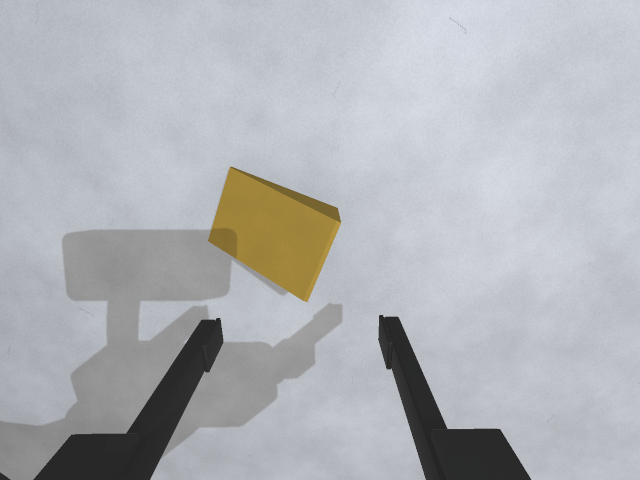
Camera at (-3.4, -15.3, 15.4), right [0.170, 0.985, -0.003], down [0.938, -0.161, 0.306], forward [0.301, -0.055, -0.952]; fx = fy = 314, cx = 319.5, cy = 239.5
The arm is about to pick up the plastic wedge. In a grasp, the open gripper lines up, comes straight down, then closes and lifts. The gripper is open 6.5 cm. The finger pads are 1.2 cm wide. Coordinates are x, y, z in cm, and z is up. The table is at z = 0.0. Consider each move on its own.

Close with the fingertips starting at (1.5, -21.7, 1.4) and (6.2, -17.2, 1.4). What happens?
The fingers miss it, and close on air.

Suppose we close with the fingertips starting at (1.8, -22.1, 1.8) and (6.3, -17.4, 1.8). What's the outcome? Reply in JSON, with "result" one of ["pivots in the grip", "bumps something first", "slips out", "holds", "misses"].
{"result": "misses"}

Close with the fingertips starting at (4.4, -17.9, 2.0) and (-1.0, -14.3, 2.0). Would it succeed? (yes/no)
yes
